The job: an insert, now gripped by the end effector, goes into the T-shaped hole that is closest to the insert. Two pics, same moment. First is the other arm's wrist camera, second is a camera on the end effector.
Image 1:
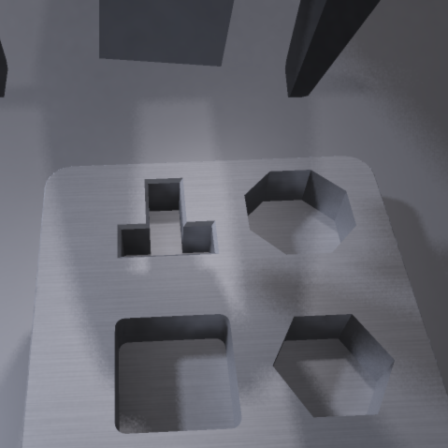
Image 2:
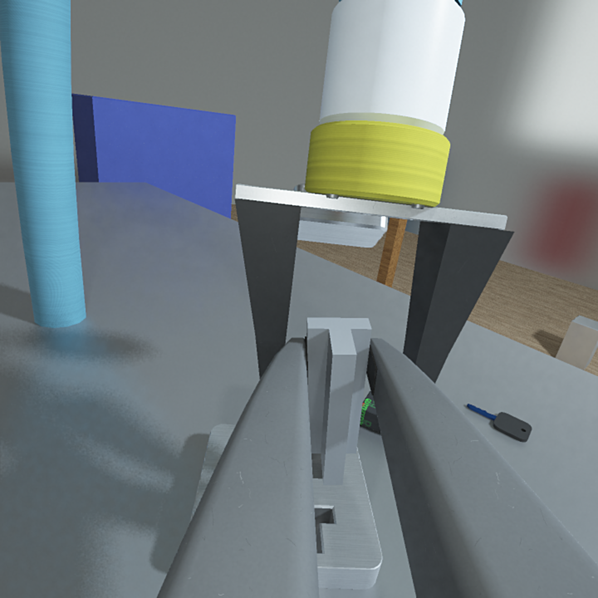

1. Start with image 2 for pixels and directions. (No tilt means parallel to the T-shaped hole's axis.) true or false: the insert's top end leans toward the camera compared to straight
true
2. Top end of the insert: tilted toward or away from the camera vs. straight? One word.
toward
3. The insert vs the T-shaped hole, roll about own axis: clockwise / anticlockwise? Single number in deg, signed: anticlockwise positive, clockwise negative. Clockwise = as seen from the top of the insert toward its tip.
-1
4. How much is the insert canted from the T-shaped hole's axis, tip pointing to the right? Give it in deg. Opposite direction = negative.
5
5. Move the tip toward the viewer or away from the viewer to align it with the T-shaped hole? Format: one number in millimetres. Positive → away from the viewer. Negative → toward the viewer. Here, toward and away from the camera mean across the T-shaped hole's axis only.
7.1
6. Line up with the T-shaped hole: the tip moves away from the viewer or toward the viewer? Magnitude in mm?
Away, 7.1 mm
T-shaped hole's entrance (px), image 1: [165, 215]
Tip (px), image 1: [159, 29]
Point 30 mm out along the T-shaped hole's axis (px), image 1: [165, 139]
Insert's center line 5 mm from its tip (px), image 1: [161, 6]
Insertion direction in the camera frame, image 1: [0.01, 0.56, 0.83]
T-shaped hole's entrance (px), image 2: [311, 527]
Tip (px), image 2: [330, 461]
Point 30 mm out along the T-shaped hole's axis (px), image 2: [319, 486]
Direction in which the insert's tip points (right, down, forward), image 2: [-0.02, 0.88, 0.48]
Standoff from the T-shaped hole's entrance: 54.8 mm
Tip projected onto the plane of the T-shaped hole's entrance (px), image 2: [314, 541]
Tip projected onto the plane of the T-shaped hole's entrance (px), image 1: [161, 194]
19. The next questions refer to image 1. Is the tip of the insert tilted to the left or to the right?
The tip is tilted to the left.
